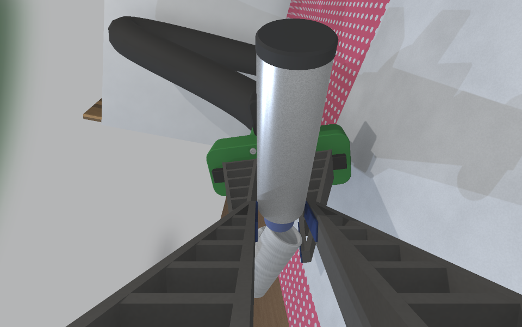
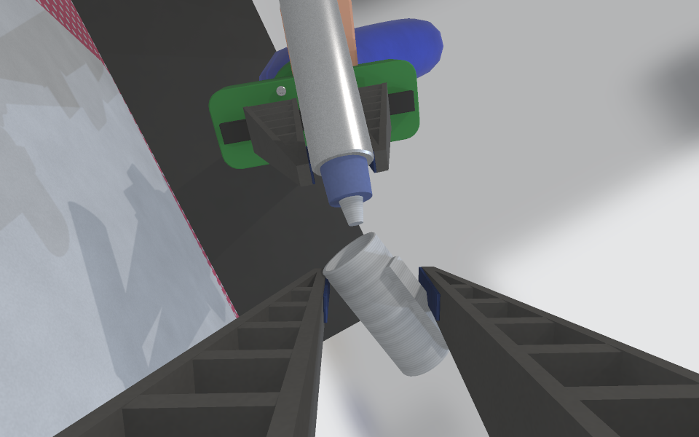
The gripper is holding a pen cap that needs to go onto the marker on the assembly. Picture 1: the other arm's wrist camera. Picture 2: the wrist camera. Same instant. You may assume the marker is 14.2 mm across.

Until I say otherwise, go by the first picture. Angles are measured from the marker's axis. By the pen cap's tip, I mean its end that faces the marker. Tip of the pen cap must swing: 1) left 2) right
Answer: 1
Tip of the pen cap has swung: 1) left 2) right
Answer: 2
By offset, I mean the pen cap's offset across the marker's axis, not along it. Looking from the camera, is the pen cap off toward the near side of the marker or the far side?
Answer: Far side
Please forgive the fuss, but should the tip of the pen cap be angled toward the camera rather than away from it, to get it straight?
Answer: Yes
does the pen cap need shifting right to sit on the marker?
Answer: no
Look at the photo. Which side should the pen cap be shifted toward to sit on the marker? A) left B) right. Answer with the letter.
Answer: A
